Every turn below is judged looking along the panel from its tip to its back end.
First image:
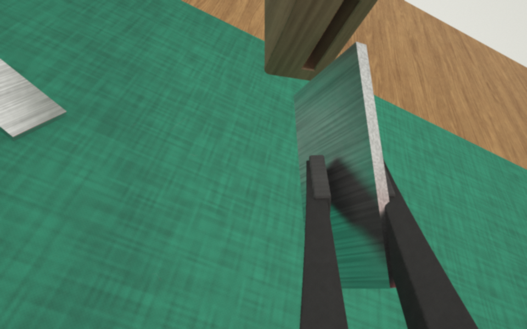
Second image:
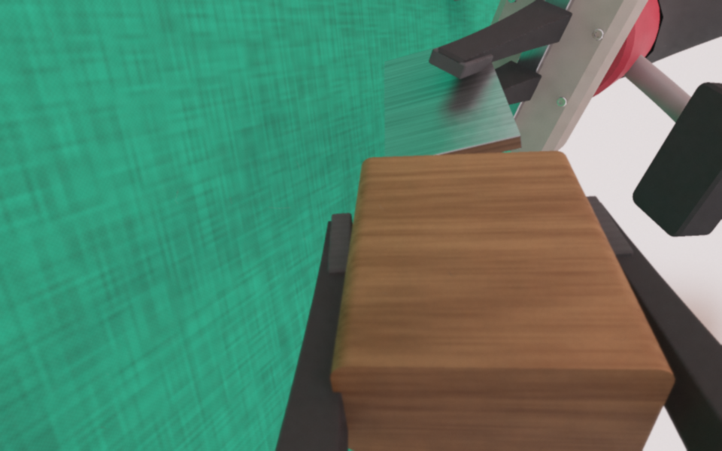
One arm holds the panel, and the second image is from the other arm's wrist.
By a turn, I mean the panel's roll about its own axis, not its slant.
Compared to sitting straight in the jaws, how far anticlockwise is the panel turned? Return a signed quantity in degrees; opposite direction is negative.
30.7
